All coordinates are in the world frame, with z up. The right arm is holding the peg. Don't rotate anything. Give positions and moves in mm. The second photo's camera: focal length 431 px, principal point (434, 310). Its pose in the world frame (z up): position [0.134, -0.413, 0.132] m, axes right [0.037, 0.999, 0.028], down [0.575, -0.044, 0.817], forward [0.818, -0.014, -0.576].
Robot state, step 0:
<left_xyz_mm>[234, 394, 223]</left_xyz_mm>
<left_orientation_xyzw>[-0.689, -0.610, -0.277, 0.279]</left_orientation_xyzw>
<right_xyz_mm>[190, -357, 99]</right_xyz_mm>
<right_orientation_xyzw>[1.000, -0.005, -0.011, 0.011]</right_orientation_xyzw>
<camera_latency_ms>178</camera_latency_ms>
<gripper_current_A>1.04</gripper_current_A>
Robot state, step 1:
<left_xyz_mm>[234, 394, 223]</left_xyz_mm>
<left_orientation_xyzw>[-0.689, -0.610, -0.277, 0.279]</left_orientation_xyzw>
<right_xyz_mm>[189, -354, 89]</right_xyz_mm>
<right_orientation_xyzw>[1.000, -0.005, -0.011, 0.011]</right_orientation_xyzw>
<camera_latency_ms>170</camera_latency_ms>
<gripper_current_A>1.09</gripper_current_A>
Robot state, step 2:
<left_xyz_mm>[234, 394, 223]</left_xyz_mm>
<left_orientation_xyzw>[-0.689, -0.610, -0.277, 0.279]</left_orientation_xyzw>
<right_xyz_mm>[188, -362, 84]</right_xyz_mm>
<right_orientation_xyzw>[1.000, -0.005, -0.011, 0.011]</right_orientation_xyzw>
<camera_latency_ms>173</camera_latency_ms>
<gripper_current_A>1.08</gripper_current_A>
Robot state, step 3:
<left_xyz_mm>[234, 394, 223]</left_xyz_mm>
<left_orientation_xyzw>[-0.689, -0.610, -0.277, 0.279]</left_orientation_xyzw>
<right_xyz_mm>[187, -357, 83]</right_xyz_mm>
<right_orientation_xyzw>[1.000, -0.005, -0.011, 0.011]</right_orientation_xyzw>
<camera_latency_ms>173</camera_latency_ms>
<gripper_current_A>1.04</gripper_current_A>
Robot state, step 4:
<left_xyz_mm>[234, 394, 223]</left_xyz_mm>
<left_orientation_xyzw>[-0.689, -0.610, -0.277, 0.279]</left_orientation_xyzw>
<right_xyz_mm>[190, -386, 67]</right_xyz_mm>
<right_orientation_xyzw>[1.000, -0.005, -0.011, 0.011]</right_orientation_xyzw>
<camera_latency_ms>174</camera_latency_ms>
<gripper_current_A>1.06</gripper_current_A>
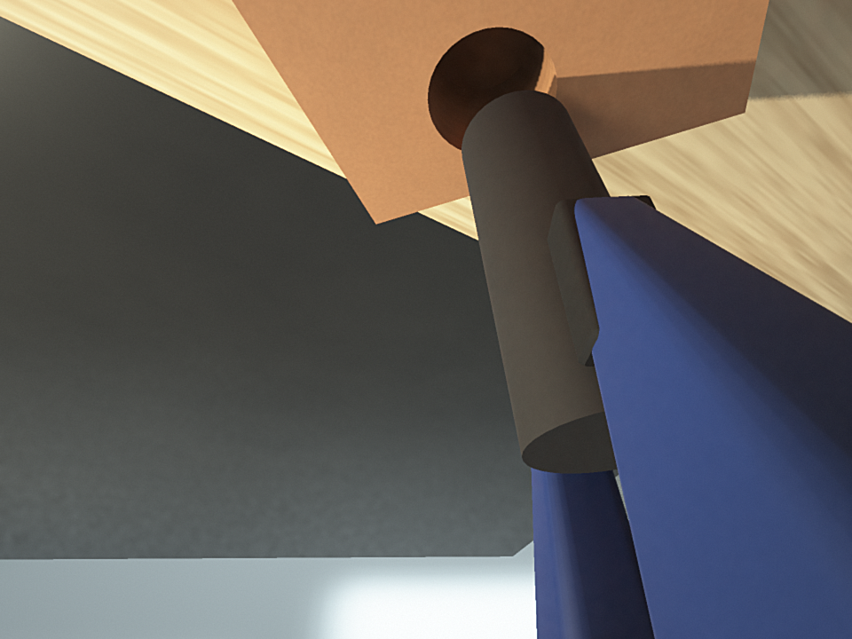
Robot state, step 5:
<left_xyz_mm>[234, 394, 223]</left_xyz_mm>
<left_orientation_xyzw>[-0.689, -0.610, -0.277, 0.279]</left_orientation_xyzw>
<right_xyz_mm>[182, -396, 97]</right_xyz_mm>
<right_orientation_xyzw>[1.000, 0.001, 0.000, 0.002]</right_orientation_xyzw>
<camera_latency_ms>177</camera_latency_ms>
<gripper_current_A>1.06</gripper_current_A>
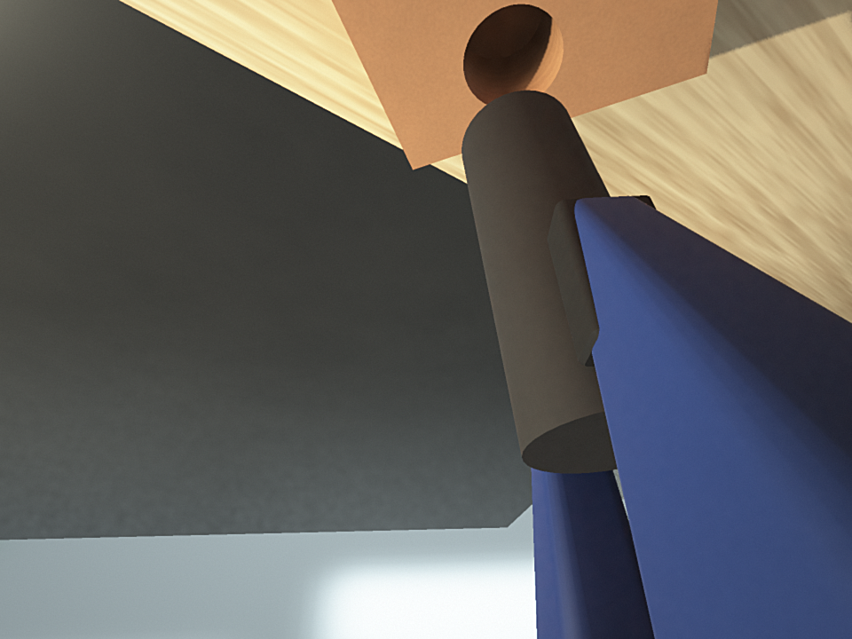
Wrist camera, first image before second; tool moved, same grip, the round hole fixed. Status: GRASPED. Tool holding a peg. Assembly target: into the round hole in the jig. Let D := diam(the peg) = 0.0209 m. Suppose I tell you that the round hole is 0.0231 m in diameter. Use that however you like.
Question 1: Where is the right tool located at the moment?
[182, -396, 97]
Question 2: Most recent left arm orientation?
[-0.689, -0.610, -0.277, 0.279]
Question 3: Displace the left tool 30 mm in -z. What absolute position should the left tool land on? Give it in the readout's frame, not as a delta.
[234, 394, 193]
